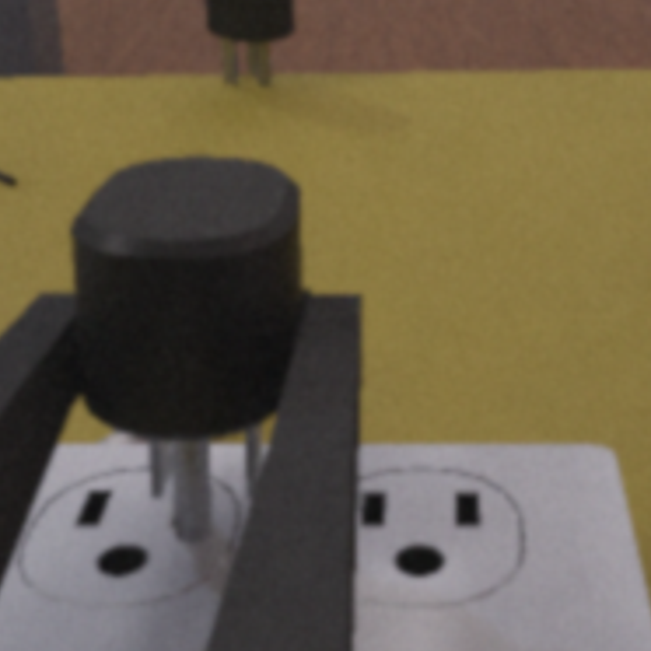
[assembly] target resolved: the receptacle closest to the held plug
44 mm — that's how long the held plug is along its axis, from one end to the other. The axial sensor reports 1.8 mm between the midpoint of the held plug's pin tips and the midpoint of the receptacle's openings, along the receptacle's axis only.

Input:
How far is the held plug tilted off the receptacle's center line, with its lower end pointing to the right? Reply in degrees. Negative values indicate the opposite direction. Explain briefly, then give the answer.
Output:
Lower end at [201, 508]
30 mm back along its center line: [194, 301]
If it were straight, that would be at [187, 304]
The difference has a component of 7.2 px to the right
At about 8.21 px/mm, that's 7.2 / 8.21 = 0.9 mm
Its top leans asin(0.9 / 30) = 2° that way, so its lower end points to the left
=> -2
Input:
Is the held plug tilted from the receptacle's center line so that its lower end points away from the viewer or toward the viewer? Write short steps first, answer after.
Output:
If it were straight, the held plug would be seen about 55° from end-on
It's seen about 57° from end-on
Its top leans 57 - 55 = 2° away from the viewer, so its lower end points toward the viewer
=> Toward
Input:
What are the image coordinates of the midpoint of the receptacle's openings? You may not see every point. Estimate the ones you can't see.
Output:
[132, 531]
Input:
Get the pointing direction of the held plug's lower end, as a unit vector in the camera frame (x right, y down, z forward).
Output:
[-0.03, 0.95, 0.32]
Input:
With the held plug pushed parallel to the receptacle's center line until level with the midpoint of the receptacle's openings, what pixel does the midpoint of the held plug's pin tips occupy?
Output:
[202, 520]
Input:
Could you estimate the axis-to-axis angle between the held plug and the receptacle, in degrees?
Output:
2
